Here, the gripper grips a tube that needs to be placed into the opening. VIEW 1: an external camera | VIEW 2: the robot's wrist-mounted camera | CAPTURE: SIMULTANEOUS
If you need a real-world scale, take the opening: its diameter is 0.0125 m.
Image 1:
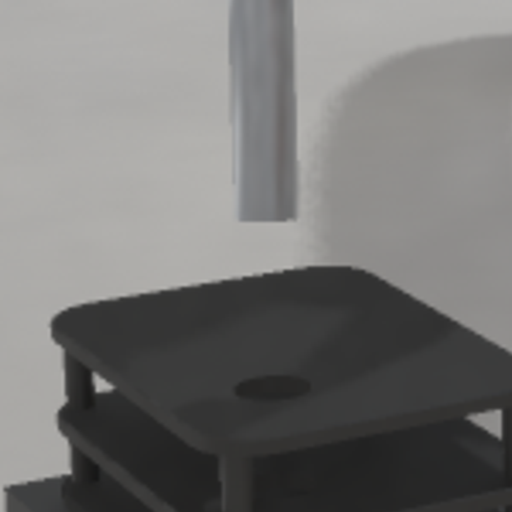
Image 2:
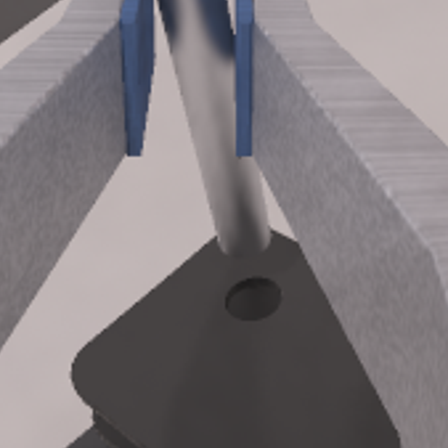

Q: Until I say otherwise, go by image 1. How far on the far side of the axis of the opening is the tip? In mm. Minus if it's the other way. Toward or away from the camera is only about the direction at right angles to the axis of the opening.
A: 6.9

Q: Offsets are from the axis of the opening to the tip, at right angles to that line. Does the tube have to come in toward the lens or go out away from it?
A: in

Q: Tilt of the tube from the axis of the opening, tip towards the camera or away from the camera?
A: Towards

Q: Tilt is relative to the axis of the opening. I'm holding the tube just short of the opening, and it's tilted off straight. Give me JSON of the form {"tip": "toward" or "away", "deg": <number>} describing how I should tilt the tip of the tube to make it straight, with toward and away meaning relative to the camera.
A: {"tip": "away", "deg": 8}

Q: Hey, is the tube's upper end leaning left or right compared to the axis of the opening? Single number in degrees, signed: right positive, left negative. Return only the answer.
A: 1

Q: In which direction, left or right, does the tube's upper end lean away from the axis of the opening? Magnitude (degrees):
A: 1 degree right
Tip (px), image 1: (266, 218)
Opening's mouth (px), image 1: (272, 388)
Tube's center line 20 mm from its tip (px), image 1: (263, 92)
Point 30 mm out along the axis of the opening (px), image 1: (264, 206)
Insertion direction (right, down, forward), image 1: [0.00, 0.96, 0.29]
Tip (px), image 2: (244, 236)
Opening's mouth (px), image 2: (253, 298)
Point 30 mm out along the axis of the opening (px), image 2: (228, 201)
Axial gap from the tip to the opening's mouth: 26.1 mm
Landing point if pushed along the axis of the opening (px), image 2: (265, 320)
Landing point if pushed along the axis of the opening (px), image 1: (274, 374)
